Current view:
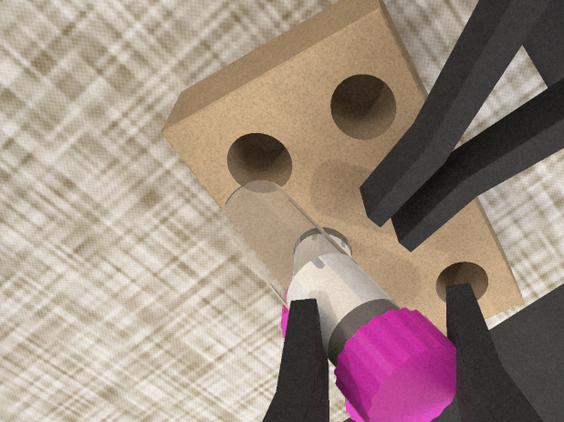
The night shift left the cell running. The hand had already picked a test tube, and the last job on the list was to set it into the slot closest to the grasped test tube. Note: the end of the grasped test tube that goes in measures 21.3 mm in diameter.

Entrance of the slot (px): [259, 163]
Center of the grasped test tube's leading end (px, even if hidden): [255, 211]
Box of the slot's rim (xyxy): [227, 133, 292, 192]
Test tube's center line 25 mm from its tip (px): [294, 254]
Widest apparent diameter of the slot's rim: 67 px
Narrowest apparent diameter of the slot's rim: 58 px
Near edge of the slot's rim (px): [265, 134]
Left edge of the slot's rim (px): [227, 155]
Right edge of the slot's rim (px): [291, 171]
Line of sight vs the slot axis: 25 degrees
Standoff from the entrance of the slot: 4.05 cm
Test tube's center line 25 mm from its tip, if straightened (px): [247, 256]
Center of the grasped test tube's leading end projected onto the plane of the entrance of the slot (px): [265, 156]

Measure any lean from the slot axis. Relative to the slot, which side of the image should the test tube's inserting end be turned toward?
Right

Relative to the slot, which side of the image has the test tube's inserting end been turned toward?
Left

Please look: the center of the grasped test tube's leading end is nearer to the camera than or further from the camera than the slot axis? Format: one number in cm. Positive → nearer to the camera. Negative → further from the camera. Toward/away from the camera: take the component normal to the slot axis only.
0.33

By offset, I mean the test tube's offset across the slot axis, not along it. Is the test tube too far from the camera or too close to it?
Too close to the camera, by 3.3 mm.

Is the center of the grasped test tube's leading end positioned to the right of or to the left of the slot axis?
Right

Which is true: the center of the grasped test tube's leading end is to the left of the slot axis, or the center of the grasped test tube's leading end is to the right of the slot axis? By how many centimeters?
0.13 cm right
